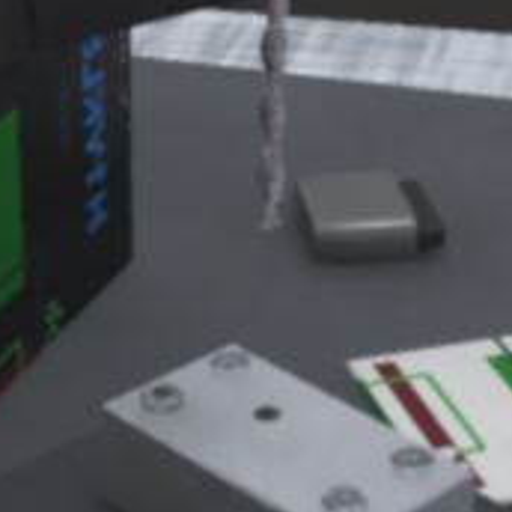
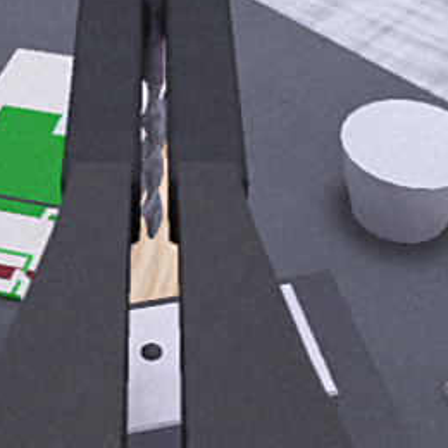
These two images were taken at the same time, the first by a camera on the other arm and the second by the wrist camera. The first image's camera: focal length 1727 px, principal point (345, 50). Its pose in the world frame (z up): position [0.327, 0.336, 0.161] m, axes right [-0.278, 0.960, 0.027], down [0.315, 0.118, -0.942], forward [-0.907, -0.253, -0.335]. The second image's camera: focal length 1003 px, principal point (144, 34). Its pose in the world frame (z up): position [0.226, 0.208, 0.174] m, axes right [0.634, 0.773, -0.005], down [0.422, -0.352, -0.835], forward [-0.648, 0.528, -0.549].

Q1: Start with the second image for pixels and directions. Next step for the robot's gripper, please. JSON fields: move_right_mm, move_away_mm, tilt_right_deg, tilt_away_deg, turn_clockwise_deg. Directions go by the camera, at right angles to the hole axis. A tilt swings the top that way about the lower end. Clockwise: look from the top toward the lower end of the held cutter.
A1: {"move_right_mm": 0.0, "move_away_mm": 0.0, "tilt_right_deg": -1, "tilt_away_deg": 0, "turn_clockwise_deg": 0}

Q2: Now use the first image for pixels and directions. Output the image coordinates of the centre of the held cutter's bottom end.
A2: (269, 225)

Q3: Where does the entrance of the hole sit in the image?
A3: (267, 414)

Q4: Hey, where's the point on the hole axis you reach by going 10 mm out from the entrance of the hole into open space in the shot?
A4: (268, 344)

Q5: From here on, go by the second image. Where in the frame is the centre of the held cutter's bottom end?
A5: (151, 231)

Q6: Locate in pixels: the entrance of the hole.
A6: (151, 351)

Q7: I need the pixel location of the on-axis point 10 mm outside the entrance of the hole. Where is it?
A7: (151, 309)

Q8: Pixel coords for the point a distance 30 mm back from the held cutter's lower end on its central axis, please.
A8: (153, 62)

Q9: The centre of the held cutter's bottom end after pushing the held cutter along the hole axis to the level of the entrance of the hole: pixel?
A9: (151, 352)

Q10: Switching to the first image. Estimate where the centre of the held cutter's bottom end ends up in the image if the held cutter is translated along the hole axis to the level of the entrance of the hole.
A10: (267, 414)
